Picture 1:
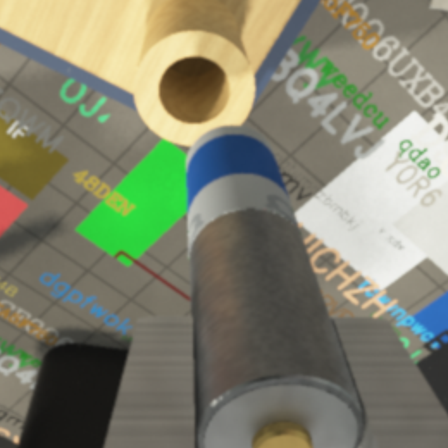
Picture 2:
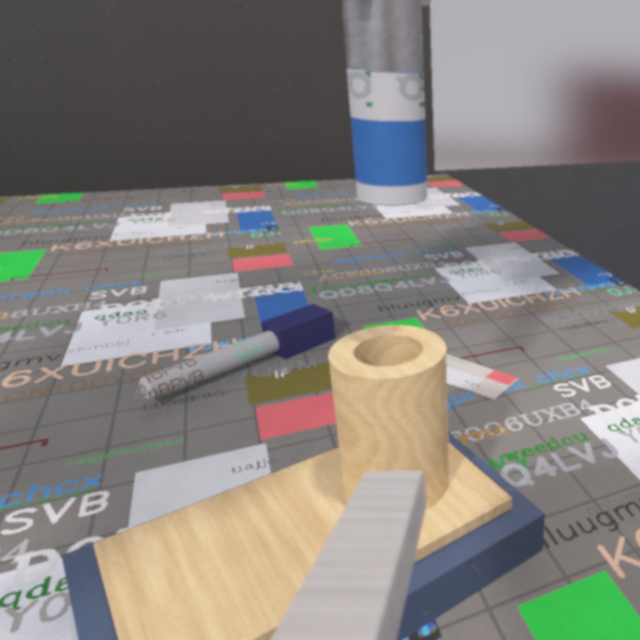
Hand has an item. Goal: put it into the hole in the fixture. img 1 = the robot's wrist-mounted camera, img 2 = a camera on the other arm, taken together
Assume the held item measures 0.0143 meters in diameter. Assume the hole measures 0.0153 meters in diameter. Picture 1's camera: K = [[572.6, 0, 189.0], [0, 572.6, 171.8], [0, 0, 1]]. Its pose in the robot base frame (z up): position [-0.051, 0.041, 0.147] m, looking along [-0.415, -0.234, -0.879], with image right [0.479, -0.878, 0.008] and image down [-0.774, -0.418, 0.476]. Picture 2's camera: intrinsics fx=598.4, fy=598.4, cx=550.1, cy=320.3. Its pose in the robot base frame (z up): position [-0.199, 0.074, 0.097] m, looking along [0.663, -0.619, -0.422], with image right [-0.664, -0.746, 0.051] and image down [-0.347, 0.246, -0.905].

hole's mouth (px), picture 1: [194, 91]
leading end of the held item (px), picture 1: [230, 164]
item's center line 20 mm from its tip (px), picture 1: [243, 235]
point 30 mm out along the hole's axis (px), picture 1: [196, 154]
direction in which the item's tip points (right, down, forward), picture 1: [-0.02, -0.47, 0.88]
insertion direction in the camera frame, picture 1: [-0.01, -0.48, 0.88]
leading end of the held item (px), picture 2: [392, 198]
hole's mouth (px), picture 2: [388, 349]
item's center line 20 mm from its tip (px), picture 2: [387, 97]
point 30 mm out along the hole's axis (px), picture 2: [379, 220]
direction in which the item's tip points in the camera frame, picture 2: [-0.05, 0.91, 0.41]
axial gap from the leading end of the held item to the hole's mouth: 33.5 mm
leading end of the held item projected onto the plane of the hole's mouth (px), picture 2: [401, 340]
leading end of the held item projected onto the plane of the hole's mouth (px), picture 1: [219, 91]
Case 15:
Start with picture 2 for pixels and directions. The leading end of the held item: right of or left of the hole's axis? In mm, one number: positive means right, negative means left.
3.0
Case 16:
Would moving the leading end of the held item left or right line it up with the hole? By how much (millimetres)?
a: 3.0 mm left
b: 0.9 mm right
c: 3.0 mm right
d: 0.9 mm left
a
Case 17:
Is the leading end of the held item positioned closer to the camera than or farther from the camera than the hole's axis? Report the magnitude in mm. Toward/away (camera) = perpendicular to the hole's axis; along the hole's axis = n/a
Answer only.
4.3 mm farther
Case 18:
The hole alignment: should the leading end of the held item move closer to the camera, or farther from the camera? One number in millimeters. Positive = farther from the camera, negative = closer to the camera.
-4.3
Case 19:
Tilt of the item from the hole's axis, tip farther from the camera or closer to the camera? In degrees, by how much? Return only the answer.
1 degree closer
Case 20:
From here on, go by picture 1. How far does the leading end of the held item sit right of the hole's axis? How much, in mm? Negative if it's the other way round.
5.2
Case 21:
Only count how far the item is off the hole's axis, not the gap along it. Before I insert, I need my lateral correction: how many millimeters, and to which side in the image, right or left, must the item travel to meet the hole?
5.2 mm, left
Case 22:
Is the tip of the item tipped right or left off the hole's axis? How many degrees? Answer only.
1 degree left
